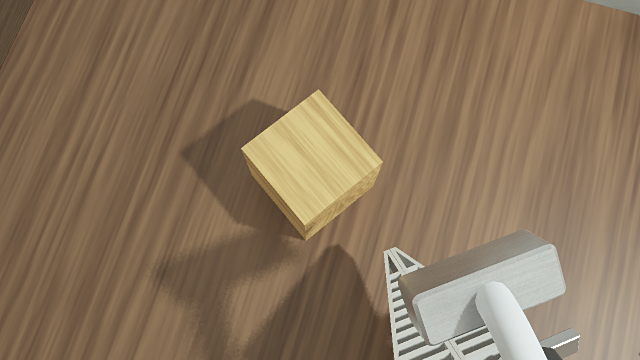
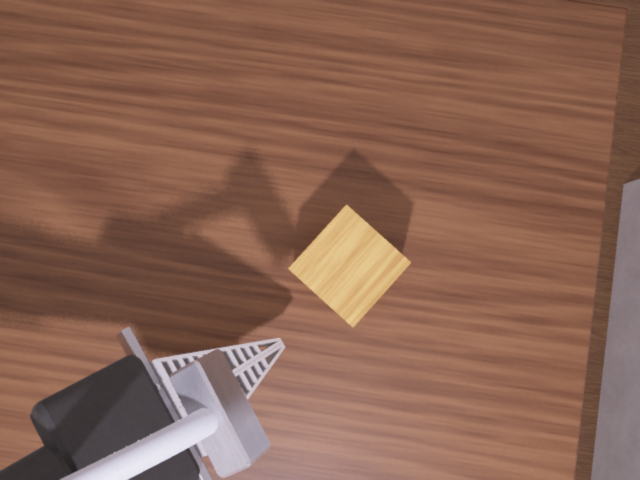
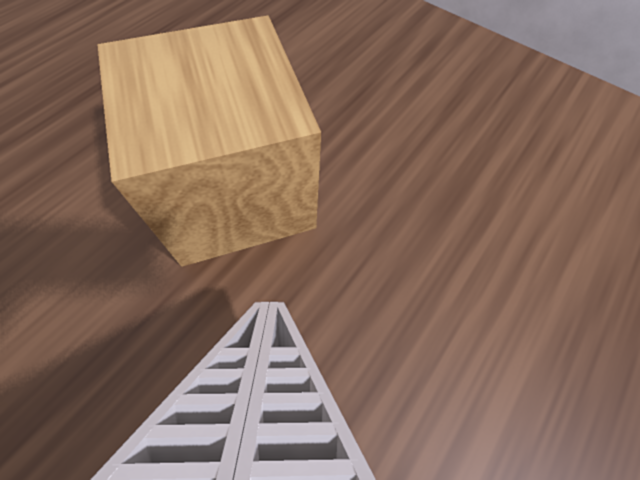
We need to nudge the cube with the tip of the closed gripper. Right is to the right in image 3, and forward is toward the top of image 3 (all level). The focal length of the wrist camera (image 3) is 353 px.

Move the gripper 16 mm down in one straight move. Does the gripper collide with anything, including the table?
No

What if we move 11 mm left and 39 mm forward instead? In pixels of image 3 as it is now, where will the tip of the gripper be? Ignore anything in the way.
(243, 202)
